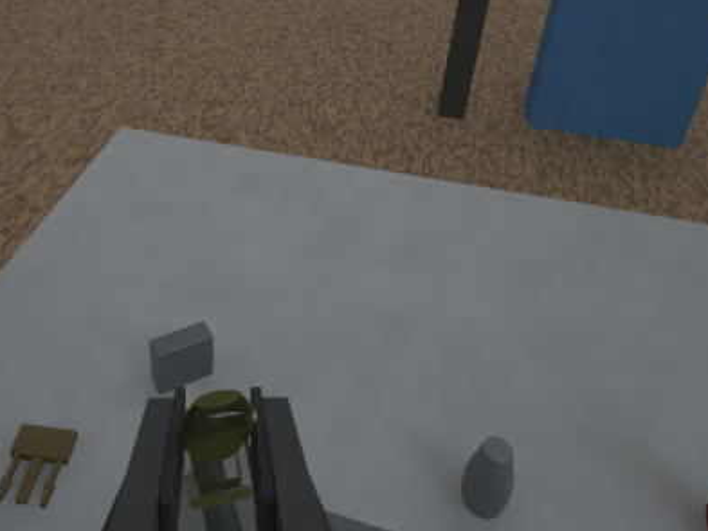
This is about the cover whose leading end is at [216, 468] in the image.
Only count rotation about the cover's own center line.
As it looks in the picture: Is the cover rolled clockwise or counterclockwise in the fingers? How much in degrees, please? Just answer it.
10° counterclockwise
